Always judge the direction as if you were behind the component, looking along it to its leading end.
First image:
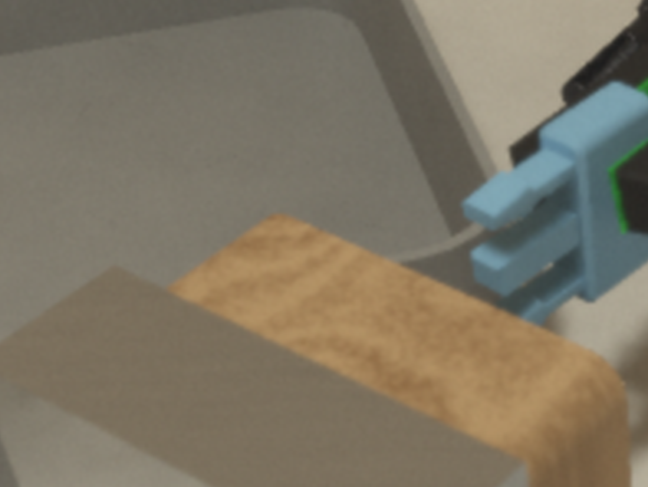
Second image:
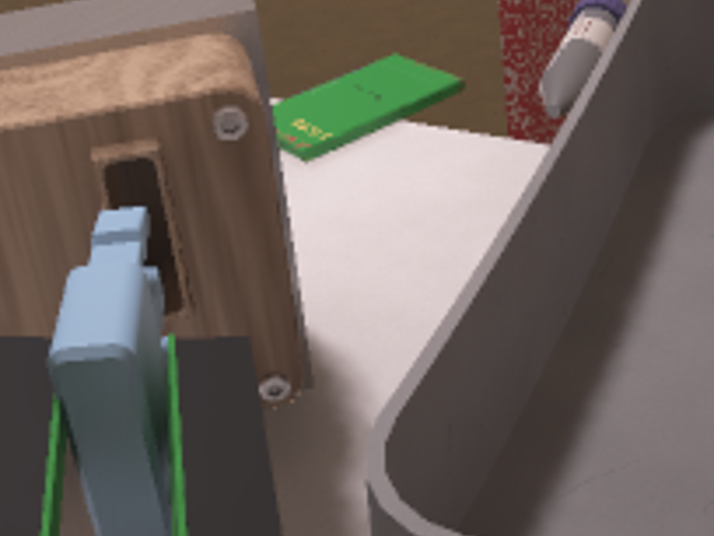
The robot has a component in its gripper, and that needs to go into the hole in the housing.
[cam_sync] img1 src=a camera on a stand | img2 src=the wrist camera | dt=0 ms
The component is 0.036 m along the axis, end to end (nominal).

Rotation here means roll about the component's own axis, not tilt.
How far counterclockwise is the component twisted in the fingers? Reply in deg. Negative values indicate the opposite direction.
10.4

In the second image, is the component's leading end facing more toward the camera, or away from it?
away

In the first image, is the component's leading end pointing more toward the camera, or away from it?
toward

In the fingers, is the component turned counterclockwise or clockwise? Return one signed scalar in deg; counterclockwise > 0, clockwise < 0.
10.4
